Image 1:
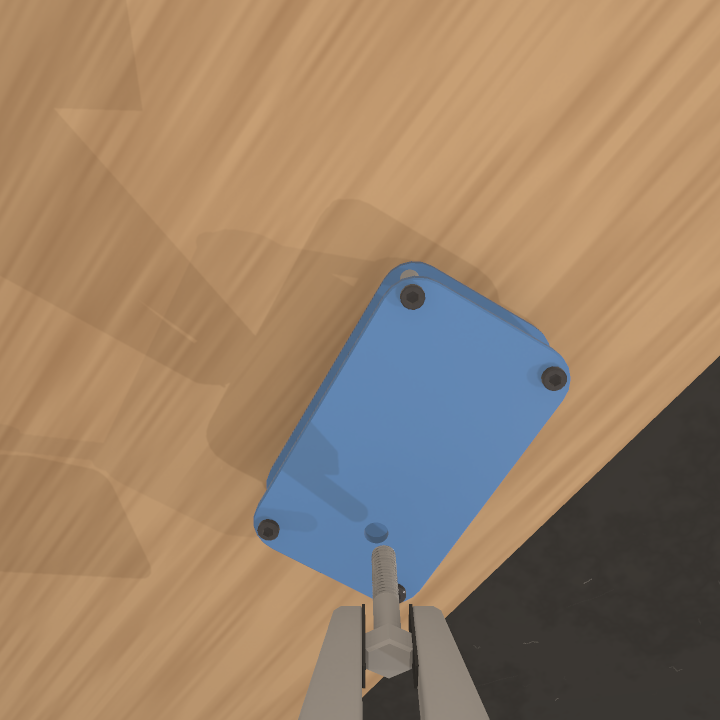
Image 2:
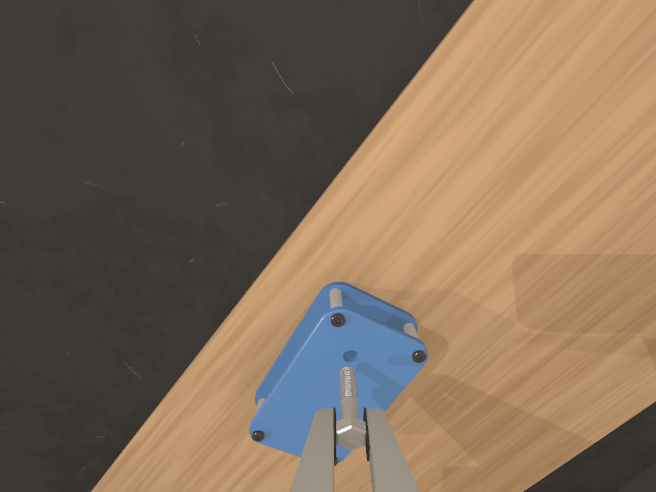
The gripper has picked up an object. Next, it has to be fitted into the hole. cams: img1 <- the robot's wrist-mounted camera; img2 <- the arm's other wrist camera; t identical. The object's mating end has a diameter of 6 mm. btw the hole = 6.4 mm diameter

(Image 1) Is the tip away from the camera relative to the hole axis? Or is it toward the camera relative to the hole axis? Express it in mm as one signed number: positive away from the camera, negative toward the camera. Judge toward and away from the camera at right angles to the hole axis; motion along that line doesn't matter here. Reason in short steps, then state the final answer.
Image 1: tip at [383, 554], hole at [376, 533]
Image 2: tip at [347, 372], hole at [350, 356]
Let g be the gap along the axis, d the offset away from image 1's camera, and s the offset to the right in image 1
s ≈ 2.0 mm
In image 1 it looks 4.9 mm out along the axis: 0.57 g + 0.82 d - 0.01 s = 4.9
In image 2 it looks 5.8 mm out along the axis: 0.66 g - 0.75 d - 0.09 s = 5.8
Solving: g = 8.9 mm, d = -0.2 mm
Final answer: -0.2
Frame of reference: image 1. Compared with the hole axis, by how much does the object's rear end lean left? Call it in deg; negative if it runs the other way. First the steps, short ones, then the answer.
Tip at [383, 554]
30 mm back along its center line: [388, 655]
If it were straight, that would be at [382, 648]
The difference has a component of 6.5 px right
At about 5.01 px/mm, that's 6.5 / 5.01 = 1.3 mm
Its rear end leans asin(1.3 / 30) = 2° that way, so its tip points left
Final answer: -2
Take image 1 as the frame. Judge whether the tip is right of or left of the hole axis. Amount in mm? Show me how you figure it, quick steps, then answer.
Tip at [383, 554], hole at [376, 533]
Gap along the axis ≈ 8.9 mm
Pushed straight in, it lands at [383, 532]
Its miss has a component of 7.5 px right
Scale that way ≈ 3.86 px/mm
Offset = 7.5 / 3.86 = 1.9 mm
Final answer: right, 1.9 mm
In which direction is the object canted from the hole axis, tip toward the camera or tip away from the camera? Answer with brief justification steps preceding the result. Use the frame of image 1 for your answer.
Tip at [383, 554]
30 mm back along its center line: [388, 655]
If it were straight, that would be at [382, 648]
The difference has a component of 7.1 px away from the camera
At about 3.94 px/mm, that's 7.1 / 3.94 = 1.8 mm
Its rear end leans asin(1.8 / 30) = 3° that way, so its tip points toward the camera
Final answer: toward
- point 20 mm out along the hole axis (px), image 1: [374, 584]
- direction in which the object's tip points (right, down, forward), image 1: [0.00, -0.38, 0.92]
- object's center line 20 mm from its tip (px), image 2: [349, 411]
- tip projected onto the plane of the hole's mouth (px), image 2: [345, 356]
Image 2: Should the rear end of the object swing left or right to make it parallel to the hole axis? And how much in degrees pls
right, 2 degrees
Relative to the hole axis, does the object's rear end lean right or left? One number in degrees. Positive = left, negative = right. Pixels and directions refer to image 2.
2
